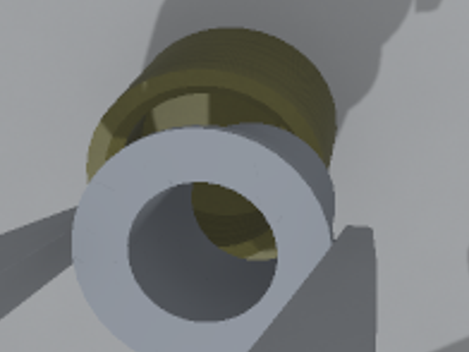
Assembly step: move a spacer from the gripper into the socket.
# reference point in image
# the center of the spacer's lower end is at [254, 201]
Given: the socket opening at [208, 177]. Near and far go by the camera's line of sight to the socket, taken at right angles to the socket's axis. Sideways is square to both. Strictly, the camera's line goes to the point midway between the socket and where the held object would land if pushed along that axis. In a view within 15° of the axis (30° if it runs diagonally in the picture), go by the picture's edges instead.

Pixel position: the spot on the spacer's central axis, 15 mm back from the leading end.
[225, 230]
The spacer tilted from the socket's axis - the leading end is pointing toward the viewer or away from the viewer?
away
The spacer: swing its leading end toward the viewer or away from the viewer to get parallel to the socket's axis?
toward
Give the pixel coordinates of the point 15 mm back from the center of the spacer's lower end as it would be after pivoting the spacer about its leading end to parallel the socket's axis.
[239, 243]
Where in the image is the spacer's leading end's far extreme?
[223, 269]
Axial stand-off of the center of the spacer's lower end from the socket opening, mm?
2.7 mm
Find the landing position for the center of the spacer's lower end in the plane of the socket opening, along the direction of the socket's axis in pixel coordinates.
[257, 194]
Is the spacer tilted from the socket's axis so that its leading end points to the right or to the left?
right
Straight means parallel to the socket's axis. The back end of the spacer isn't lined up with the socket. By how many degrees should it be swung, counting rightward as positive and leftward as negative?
+10.1°
